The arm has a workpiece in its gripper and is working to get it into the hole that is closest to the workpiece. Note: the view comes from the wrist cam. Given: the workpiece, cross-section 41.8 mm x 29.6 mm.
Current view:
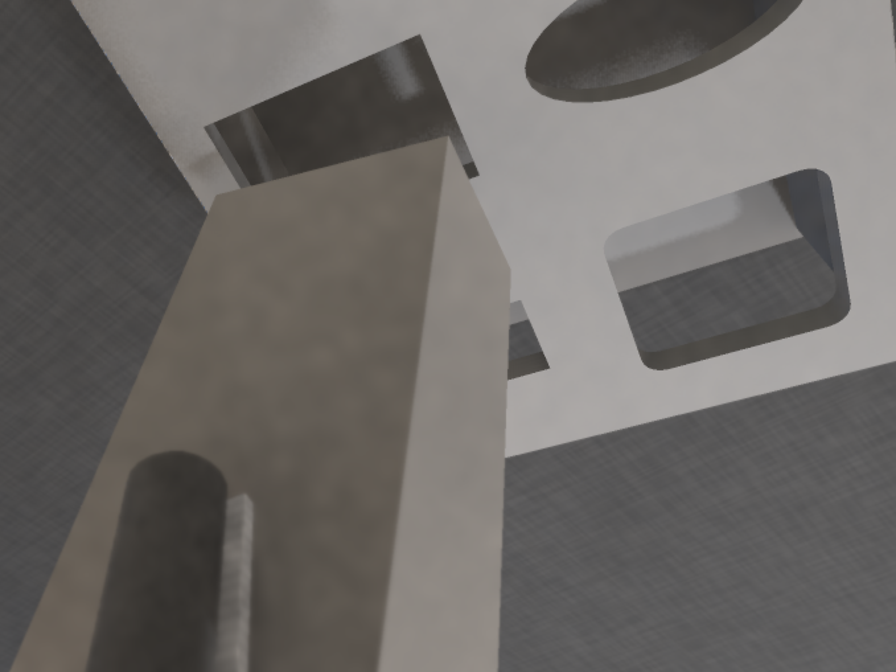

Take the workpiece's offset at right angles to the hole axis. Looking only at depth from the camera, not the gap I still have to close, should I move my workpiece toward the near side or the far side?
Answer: Toward the near side.
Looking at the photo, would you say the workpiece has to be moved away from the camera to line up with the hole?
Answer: No
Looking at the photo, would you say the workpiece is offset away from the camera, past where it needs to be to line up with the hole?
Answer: Yes
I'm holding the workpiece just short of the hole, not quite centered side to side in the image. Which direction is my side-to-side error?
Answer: Rightward.
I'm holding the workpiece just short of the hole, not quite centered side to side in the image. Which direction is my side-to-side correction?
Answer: Leftward.
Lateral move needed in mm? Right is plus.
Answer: -3.4 mm
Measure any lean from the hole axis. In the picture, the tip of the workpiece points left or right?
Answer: right
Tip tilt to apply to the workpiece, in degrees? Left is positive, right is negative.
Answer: +10°
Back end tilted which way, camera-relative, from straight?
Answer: Away from the camera.
